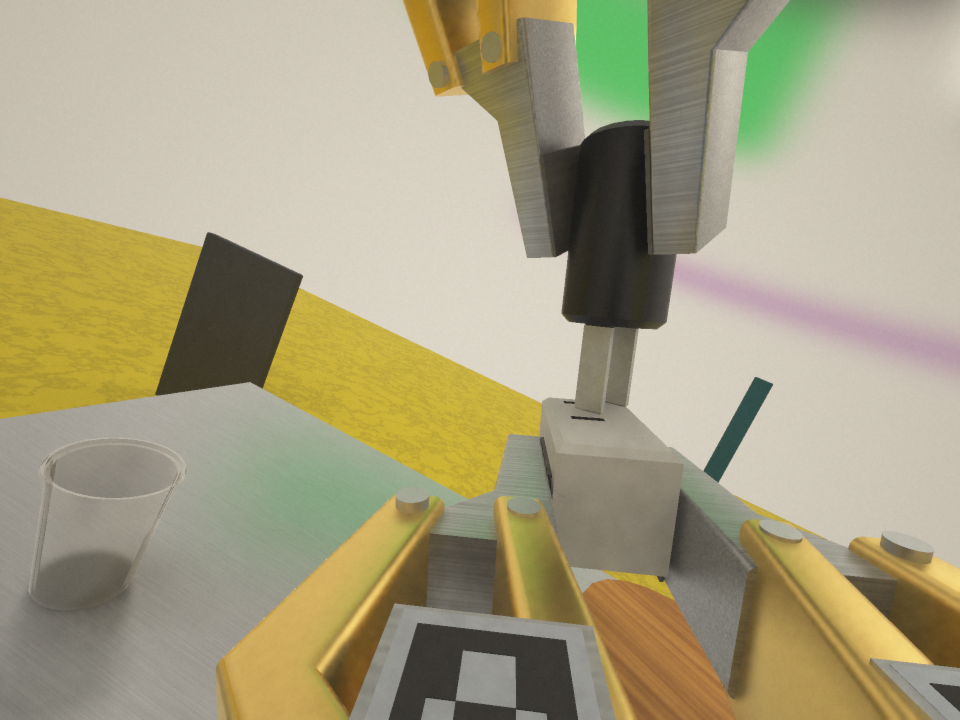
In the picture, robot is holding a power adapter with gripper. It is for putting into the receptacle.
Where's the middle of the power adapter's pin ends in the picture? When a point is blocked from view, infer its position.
(601, 407)
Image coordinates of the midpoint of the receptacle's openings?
(582, 410)
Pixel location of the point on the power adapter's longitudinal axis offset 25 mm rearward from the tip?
(616, 298)
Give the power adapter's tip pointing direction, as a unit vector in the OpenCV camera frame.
[-0.09, 0.99, 0.14]
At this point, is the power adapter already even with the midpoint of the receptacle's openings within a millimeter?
yes
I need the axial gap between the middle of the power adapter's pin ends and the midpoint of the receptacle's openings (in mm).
0.4
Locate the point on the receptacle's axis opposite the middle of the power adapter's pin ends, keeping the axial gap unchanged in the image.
(582, 408)
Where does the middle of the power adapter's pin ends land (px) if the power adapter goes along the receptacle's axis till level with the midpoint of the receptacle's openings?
(601, 409)
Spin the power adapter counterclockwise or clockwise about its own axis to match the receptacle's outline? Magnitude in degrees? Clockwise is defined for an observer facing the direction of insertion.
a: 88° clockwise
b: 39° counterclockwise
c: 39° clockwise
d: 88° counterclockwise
b
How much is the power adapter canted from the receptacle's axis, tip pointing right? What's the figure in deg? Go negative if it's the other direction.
-1
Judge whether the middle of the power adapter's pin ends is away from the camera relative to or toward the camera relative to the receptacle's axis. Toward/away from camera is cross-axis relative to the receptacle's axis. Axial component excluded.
away
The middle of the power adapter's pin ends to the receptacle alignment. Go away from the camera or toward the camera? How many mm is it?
3.3 mm toward
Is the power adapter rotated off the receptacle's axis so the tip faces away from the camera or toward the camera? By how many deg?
1° toward
